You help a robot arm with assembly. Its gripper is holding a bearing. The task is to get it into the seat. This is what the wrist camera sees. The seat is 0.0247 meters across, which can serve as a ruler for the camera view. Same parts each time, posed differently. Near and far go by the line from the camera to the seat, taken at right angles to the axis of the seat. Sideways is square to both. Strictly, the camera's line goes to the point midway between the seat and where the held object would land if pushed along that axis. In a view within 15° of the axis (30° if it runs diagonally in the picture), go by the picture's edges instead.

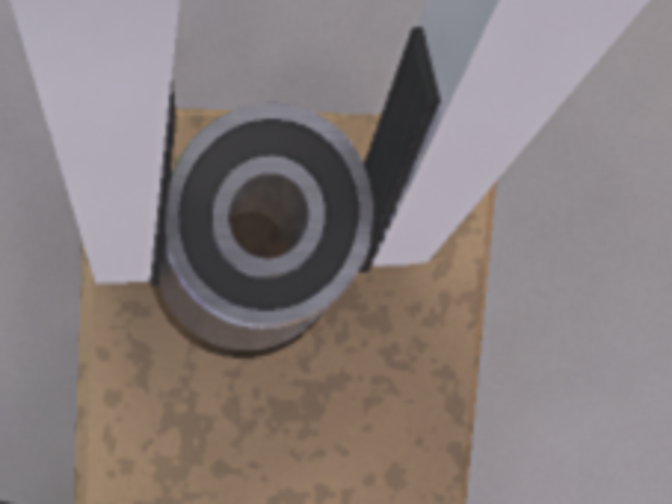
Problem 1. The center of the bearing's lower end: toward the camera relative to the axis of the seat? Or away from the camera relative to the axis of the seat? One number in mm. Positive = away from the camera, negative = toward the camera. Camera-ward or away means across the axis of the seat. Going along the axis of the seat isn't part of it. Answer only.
0.0
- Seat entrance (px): (244, 258)

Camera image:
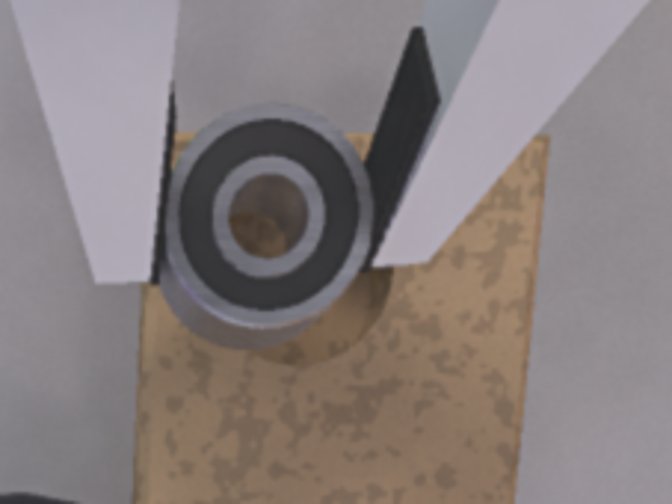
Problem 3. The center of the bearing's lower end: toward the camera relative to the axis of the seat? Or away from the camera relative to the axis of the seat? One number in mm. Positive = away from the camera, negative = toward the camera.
-4.5
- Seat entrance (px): (300, 271)

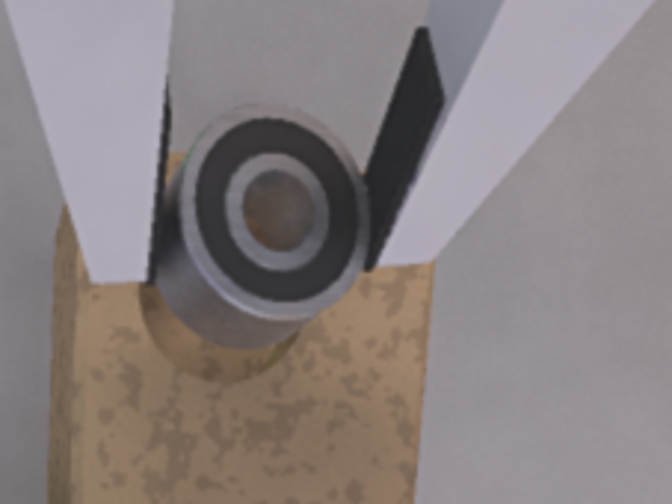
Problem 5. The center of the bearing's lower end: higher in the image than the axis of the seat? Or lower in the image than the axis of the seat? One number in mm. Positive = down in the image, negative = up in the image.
-0.6
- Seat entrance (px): (224, 291)
